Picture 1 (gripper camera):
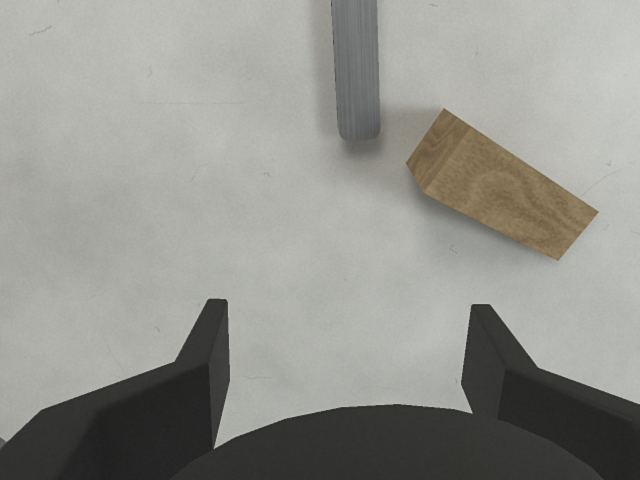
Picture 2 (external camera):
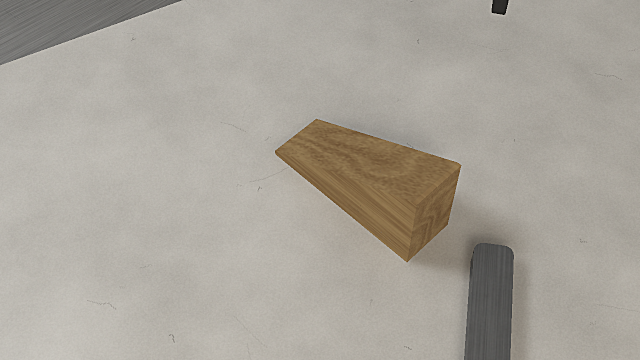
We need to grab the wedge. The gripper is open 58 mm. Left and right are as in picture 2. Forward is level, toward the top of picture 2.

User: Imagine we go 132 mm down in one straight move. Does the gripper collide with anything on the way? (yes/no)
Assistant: yes
